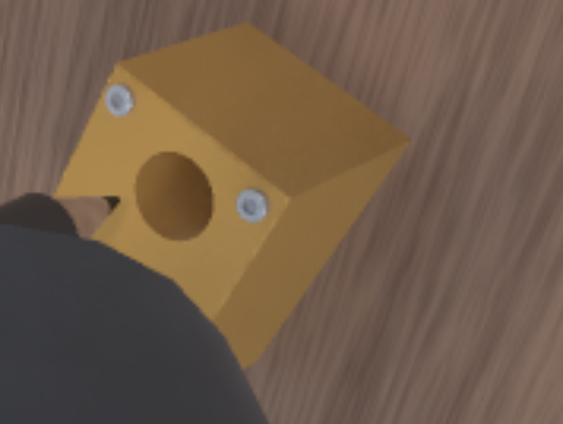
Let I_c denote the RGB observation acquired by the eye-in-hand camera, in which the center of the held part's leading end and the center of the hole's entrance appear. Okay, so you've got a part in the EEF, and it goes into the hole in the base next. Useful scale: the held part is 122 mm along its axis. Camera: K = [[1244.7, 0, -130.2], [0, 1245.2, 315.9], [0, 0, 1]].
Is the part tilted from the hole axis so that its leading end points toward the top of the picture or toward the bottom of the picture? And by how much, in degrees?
Up, 2°
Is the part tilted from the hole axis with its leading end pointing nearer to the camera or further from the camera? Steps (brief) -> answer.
Leading end at [116, 199]
20 mm back along its center line: [61, 227]
If it were straight, that would be at [54, 226]
The difference has a component of 5.2 px nearer to the camera
At about 3.84 px/mm, that's 5.2 / 3.84 = 1.4 mm
Its back end leans asin(1.4 / 20) = 4° that way, so its leading end points further from the camera
Answer: Further
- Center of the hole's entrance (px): [173, 196]
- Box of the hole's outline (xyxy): [135, 151, 213, 241]
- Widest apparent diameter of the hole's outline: 92 px
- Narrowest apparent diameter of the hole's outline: 75 px
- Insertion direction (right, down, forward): [0.72, -0.31, 0.61]
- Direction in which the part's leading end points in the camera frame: [0.67, -0.33, 0.67]
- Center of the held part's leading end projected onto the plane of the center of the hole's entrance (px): [162, 180]
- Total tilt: 4°
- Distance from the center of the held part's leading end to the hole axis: 4.2 mm
